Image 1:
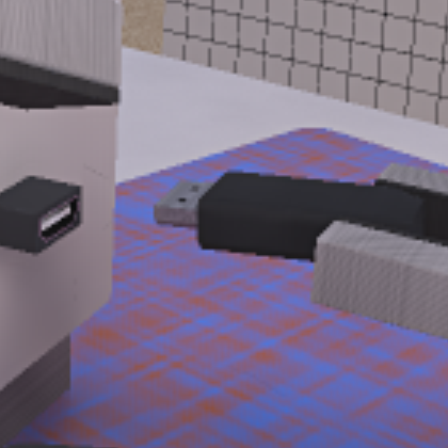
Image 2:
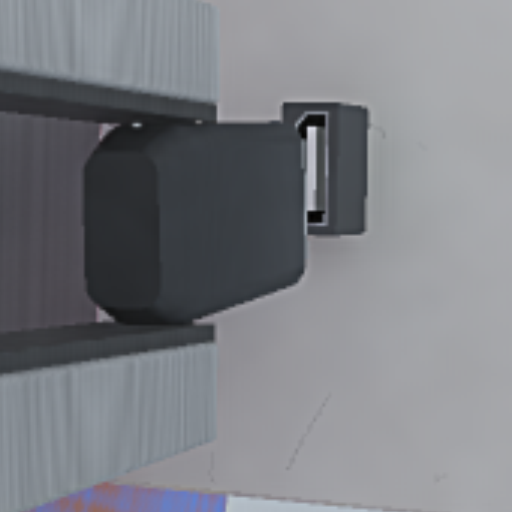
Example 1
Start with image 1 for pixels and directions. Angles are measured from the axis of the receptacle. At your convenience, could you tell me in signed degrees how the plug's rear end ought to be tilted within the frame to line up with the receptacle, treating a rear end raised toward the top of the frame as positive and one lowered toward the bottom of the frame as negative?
-5.2°

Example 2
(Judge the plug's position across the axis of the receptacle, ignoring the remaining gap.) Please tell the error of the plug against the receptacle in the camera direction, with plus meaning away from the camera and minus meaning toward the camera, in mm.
+1.2 mm

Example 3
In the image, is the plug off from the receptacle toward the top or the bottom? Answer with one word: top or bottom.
top

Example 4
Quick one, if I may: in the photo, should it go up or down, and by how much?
Down, 7.0 mm

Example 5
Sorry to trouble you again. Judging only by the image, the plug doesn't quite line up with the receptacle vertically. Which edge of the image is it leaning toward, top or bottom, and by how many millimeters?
Top, 7.0 mm
